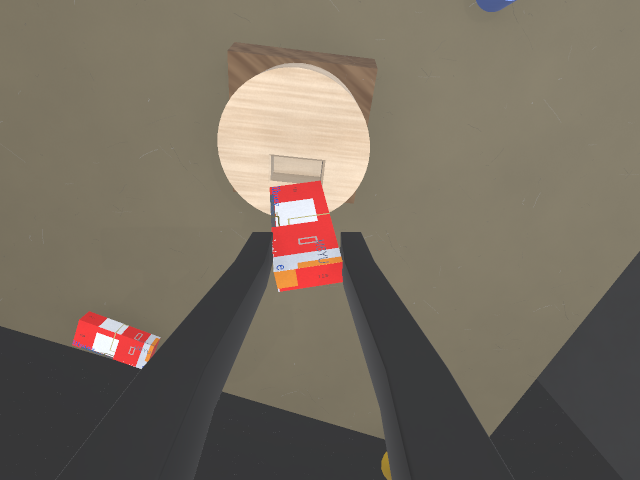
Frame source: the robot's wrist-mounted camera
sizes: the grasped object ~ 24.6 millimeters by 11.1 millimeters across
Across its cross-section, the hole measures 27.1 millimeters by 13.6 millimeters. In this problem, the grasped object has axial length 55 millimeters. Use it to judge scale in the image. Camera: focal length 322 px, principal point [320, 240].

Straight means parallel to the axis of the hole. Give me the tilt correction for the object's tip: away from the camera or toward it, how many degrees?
Away from the camera, 8°

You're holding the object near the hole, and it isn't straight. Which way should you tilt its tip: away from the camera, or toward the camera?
away

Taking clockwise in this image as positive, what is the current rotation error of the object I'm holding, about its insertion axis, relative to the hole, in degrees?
-10°

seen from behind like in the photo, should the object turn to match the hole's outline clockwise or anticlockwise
clockwise

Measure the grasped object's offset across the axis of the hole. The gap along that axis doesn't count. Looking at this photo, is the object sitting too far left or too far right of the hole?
It's sitting too far right.

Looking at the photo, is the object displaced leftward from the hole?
No

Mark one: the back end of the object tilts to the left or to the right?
right

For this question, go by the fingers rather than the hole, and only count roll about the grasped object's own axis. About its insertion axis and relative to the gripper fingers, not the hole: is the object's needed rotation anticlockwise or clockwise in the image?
clockwise

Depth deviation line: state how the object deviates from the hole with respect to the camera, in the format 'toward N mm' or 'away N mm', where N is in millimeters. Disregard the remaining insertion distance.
away 4.1 mm
